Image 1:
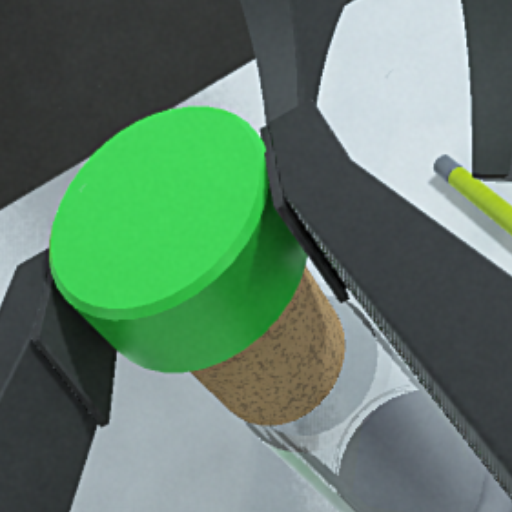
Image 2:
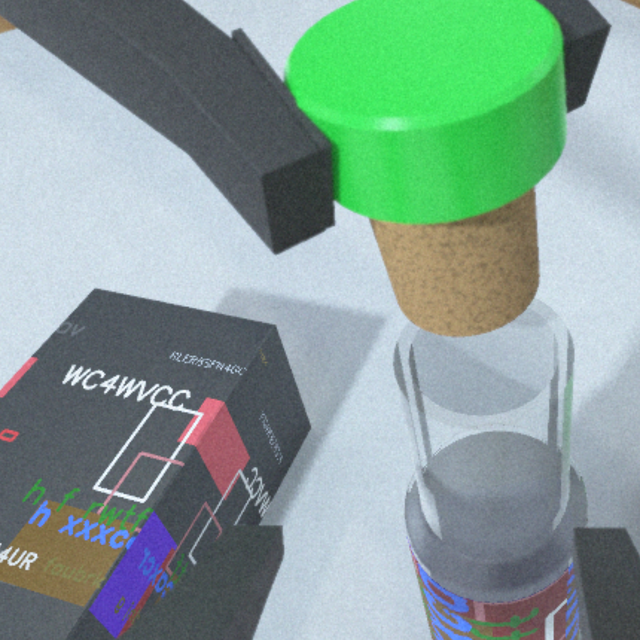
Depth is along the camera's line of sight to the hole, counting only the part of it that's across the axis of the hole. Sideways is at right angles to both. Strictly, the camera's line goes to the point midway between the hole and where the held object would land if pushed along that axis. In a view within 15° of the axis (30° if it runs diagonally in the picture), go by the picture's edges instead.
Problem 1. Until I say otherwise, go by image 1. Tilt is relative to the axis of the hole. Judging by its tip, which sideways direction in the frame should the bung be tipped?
Right
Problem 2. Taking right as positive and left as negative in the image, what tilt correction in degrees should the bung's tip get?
3°
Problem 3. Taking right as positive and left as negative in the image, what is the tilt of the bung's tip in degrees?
-3°
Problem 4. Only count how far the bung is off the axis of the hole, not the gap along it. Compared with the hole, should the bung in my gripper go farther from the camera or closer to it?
It should go farther from the camera.
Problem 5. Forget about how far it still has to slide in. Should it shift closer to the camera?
No
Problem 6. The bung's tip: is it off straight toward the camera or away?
Away, by 3°.
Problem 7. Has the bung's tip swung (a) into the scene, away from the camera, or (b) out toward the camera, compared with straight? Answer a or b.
a
